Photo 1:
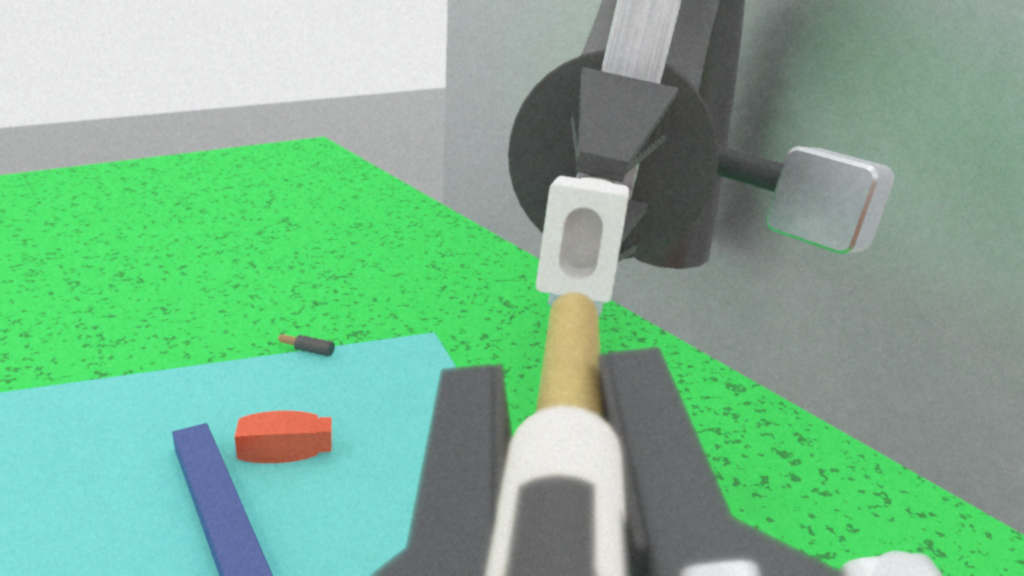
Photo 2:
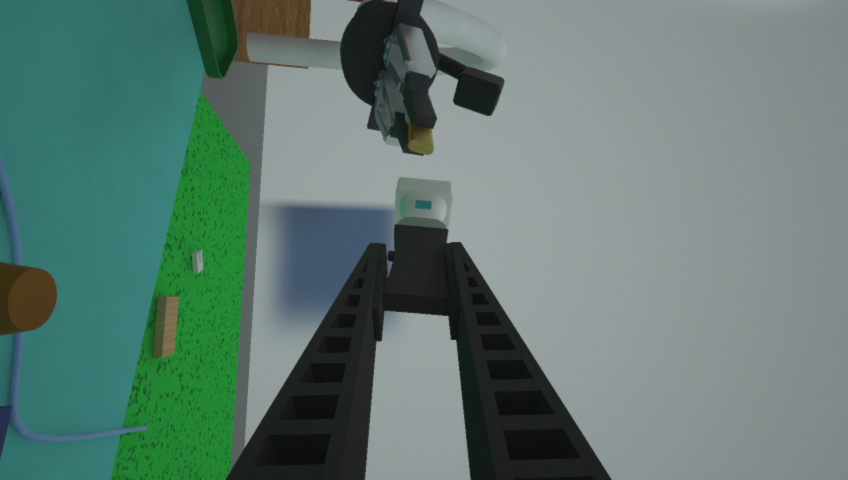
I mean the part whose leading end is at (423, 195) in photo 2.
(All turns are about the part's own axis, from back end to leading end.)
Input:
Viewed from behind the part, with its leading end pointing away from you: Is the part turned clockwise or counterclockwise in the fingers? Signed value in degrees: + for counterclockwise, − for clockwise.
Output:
-5
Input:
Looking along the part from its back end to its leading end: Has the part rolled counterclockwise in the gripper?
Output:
No
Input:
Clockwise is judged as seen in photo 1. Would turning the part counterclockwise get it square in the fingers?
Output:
No
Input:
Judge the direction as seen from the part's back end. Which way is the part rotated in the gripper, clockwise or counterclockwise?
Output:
Clockwise
